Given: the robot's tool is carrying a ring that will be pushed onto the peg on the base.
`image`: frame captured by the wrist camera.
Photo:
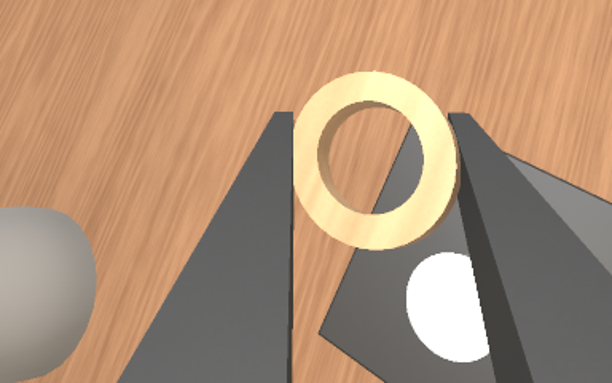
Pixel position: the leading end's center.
(378, 160)
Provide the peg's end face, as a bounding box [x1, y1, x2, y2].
[406, 253, 504, 362]
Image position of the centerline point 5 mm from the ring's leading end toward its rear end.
(372, 157)
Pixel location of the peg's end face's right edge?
(503, 306)
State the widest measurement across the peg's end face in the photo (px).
113 px
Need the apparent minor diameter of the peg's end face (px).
93 px
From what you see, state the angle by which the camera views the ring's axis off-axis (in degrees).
13.8°
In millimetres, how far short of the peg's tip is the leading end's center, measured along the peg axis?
Hard to tell from nearly end-on: probably 13 to 32 mm. A look from the side would help.
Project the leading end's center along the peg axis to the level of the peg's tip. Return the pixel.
(405, 175)
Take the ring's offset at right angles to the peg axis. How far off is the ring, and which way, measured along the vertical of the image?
27.7 mm toward the top
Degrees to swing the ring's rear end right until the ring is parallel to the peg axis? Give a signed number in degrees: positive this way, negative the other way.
0.4
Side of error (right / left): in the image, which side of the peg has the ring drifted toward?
Left
